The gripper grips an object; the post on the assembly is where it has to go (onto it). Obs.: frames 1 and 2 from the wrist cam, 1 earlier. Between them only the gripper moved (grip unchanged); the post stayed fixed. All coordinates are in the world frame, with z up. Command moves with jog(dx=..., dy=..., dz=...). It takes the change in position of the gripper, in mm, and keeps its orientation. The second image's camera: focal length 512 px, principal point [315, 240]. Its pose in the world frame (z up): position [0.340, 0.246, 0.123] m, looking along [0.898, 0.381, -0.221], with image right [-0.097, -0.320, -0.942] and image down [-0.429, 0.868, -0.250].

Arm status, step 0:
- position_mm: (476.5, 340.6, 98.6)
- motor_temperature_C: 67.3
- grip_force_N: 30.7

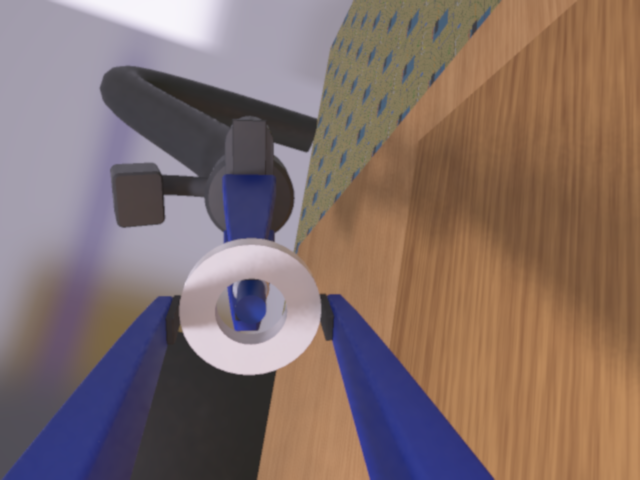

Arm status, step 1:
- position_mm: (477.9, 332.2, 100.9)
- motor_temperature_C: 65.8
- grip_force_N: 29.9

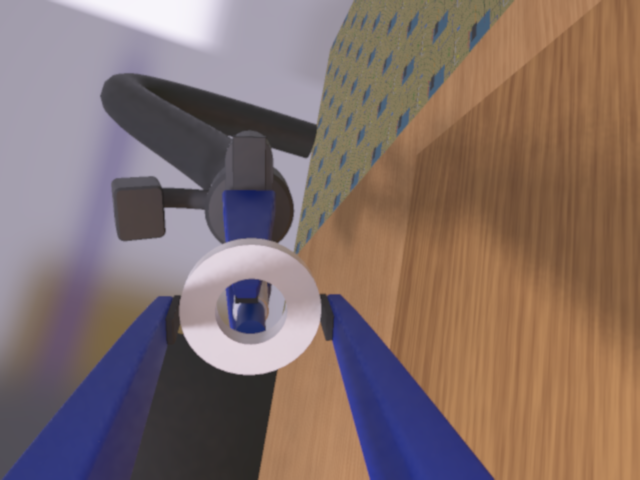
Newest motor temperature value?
65.8 C
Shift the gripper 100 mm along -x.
jog(dx=-100.0, dy=0.0, dz=0.0)
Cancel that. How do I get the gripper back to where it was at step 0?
jog(dx=-1.4, dy=8.4, dz=-2.3)
